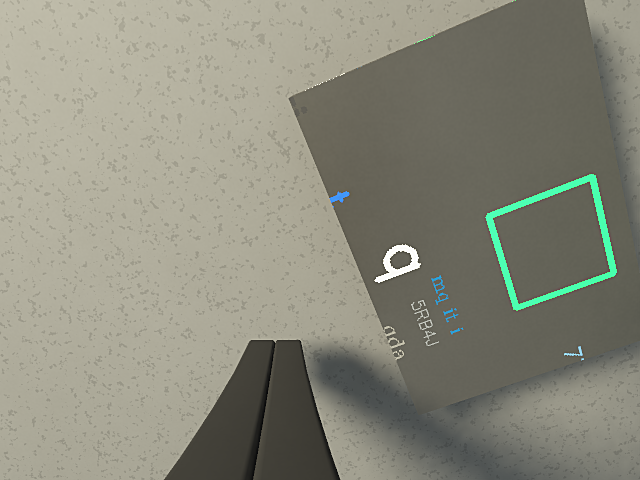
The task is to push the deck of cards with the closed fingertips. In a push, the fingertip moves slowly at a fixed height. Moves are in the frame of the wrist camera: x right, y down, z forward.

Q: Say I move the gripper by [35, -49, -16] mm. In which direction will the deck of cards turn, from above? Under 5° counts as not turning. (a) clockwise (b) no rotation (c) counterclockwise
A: a
